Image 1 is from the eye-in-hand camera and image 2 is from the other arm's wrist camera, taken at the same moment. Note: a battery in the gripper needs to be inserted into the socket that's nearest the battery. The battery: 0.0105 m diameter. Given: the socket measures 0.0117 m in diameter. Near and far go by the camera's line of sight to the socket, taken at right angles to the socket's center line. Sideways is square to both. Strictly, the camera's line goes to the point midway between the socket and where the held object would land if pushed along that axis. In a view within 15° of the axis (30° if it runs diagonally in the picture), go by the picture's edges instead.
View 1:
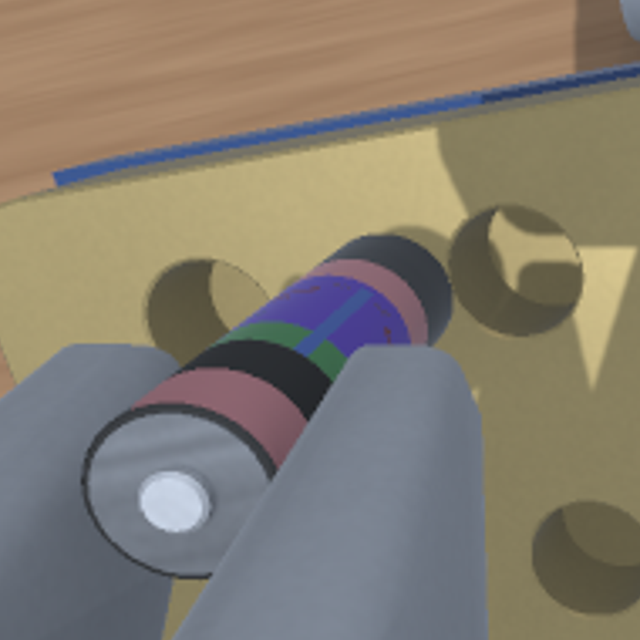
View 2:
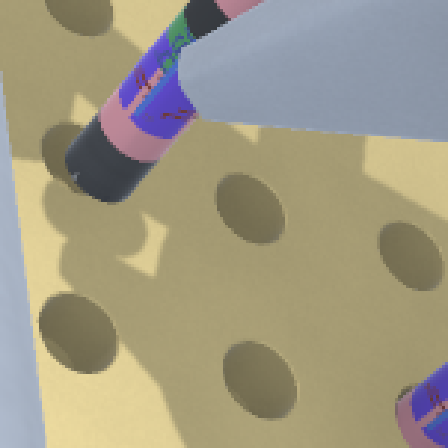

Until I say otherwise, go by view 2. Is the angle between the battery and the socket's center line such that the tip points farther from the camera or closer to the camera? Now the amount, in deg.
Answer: 6.1 deg closer
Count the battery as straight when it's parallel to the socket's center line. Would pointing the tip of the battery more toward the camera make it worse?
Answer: Yes
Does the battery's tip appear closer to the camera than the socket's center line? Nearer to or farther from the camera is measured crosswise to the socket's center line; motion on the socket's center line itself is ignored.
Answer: yes
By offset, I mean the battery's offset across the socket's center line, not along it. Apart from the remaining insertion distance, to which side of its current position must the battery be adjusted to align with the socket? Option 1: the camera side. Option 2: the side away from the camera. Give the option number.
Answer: 2
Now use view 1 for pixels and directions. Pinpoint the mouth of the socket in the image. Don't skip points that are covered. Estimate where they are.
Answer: (513, 273)
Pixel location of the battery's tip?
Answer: (389, 294)
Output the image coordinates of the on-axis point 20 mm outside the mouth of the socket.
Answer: (436, 331)
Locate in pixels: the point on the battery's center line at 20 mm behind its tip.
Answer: (315, 366)
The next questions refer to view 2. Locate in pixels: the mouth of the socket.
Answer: (79, 157)
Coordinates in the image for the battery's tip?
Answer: (97, 172)
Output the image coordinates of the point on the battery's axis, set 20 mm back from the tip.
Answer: (173, 83)
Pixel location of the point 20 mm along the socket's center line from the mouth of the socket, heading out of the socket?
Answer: (147, 80)
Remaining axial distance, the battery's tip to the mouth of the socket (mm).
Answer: 8 mm
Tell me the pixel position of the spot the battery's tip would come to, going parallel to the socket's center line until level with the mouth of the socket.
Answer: (70, 202)
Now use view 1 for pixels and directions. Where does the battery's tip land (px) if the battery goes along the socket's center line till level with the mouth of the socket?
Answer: (423, 273)
